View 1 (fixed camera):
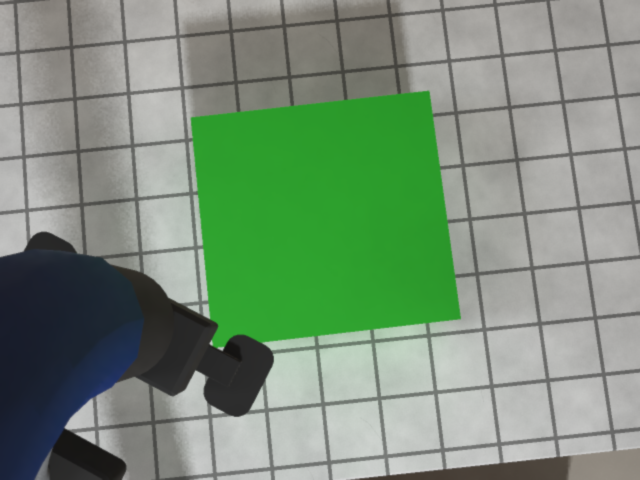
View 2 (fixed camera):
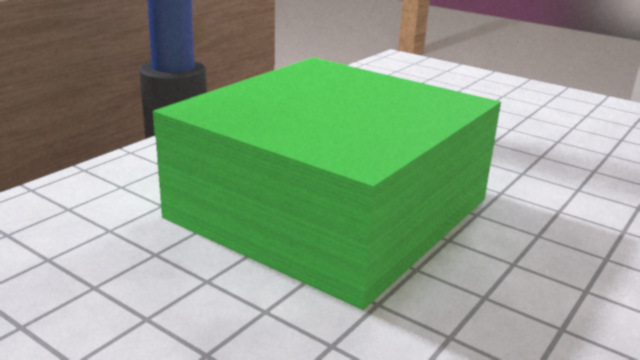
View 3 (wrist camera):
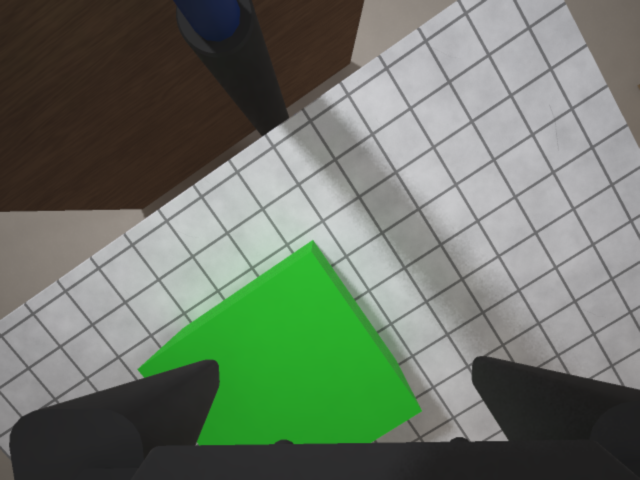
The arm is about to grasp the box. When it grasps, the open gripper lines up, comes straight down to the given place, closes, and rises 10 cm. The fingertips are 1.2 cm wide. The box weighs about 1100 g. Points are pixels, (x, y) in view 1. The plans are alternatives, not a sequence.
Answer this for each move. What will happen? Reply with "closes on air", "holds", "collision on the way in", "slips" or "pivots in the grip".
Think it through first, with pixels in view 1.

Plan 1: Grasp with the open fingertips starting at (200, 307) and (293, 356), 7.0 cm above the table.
Way in: clear.
The fingers overlap it by 2.7 cm from their tips.
They meet a corner or a slope.
That's too steep for friction to hold.
Answer: slips

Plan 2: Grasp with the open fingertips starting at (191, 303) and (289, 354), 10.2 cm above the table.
Way in: clear.
Between the pads: nothing. They close 0.4 cm short of it.
Answer: closes on air
